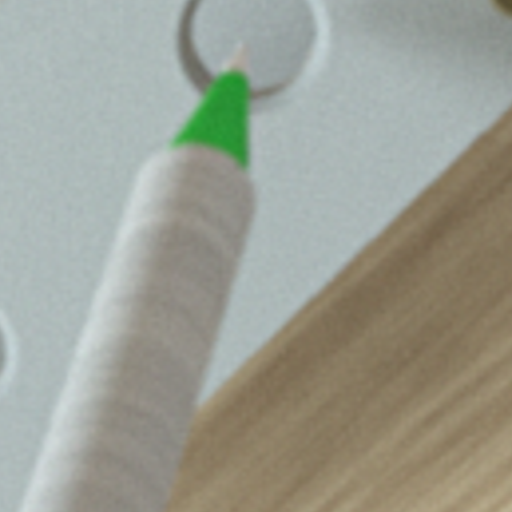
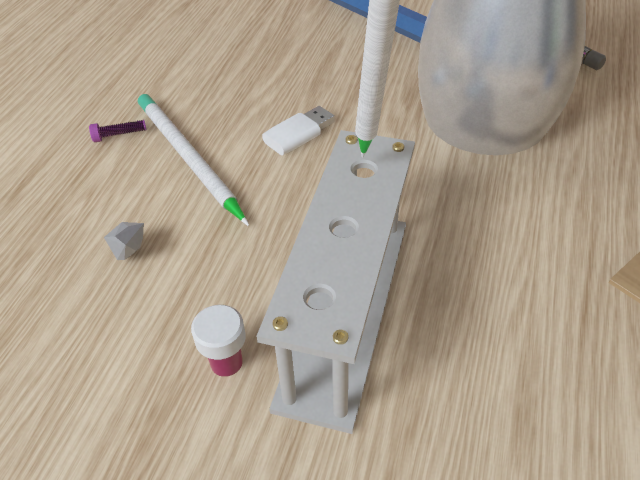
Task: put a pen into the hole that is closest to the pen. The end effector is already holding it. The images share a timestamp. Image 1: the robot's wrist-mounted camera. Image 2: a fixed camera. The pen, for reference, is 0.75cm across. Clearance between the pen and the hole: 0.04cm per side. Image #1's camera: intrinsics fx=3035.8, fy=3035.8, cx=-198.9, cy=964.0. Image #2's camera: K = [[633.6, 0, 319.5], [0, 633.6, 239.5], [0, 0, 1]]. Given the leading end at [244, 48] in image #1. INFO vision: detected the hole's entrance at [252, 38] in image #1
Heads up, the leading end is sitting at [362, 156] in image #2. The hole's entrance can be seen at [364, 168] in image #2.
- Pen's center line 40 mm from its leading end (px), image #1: [118, 433]
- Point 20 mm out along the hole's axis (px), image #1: [240, 117]
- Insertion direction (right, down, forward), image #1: [0.16, -0.50, 0.85]
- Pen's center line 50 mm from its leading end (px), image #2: [375, 68]
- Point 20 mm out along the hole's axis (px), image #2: [365, 124]
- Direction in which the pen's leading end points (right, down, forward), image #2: [-0.01, 0.39, 0.92]
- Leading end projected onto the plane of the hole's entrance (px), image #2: [362, 167]
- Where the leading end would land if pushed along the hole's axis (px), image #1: [248, 28]
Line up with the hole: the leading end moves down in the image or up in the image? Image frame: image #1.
Down
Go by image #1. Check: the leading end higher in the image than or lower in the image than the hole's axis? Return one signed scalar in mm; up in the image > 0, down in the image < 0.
0.6
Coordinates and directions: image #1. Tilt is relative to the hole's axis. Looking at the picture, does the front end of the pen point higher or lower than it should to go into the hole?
higher
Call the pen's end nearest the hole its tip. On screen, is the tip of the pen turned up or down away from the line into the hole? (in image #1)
up
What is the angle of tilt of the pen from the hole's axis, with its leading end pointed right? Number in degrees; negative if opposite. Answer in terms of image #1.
6.6
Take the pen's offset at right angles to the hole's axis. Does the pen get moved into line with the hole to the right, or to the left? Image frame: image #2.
right
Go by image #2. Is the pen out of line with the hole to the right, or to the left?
left
